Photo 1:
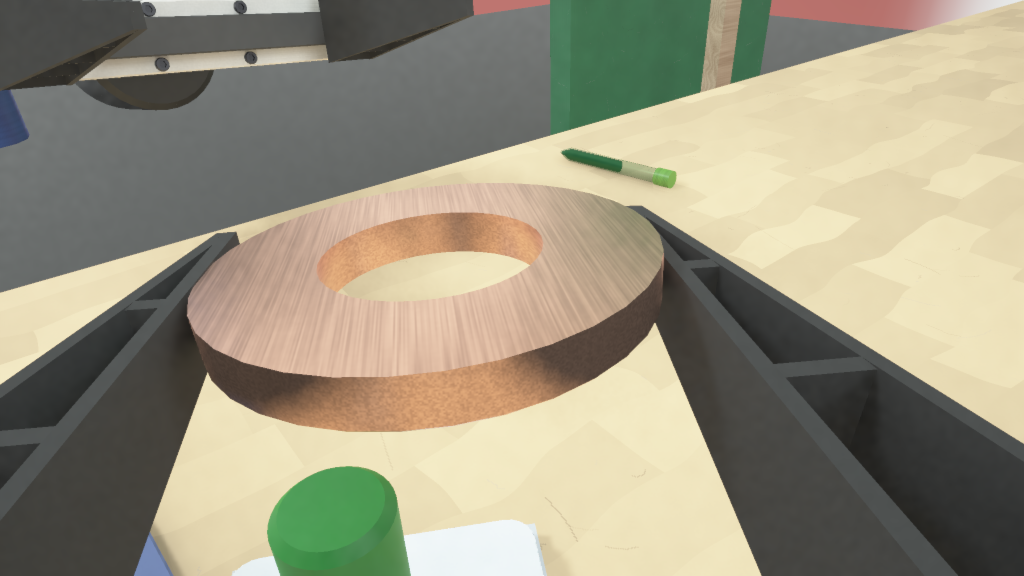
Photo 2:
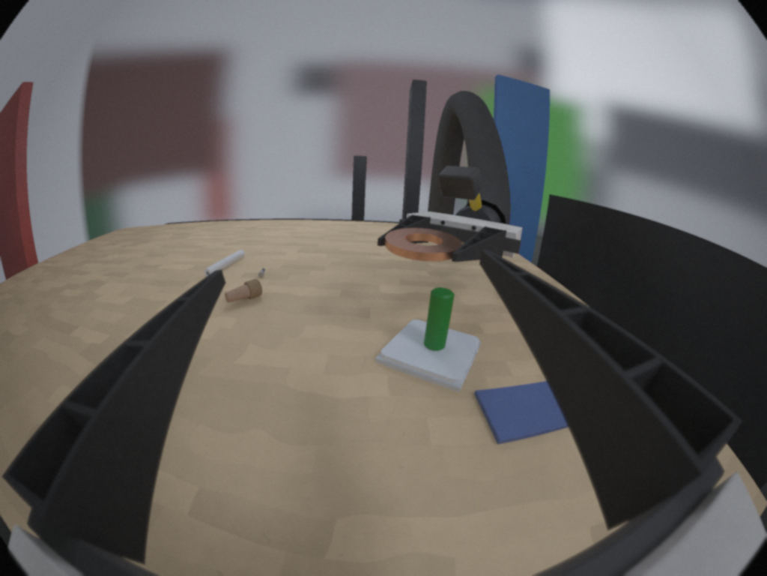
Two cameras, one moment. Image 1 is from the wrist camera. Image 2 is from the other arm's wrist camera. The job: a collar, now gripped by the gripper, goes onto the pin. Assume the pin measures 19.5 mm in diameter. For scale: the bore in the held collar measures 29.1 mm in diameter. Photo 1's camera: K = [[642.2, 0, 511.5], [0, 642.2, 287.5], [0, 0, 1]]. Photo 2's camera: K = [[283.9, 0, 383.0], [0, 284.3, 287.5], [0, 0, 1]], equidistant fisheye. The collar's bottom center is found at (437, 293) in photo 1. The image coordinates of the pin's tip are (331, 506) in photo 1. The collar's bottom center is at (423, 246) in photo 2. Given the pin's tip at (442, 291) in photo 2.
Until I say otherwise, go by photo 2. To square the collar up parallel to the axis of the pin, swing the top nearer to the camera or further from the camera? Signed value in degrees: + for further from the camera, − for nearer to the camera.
6

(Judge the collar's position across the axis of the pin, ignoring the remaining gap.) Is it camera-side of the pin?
No.

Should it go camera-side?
Yes.

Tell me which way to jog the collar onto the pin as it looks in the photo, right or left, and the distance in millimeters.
Right, 19.6 millimeters

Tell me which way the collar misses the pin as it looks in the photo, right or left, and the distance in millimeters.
Left, 19.6 millimeters
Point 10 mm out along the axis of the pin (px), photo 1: (319, 458)
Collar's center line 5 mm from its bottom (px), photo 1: (432, 259)
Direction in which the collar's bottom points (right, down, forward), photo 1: [0.08, 0.90, 0.43]
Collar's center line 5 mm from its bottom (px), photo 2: (423, 240)
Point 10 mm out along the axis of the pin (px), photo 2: (444, 279)
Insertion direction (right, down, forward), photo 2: [-0.05, 0.92, 0.39]
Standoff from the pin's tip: 33.4 mm
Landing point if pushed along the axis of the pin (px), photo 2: (418, 286)
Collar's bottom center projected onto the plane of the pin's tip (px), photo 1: (457, 471)

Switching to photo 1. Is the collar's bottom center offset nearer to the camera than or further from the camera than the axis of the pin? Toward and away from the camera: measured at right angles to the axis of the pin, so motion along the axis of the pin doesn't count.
Further

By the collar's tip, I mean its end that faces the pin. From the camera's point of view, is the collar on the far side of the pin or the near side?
The far side
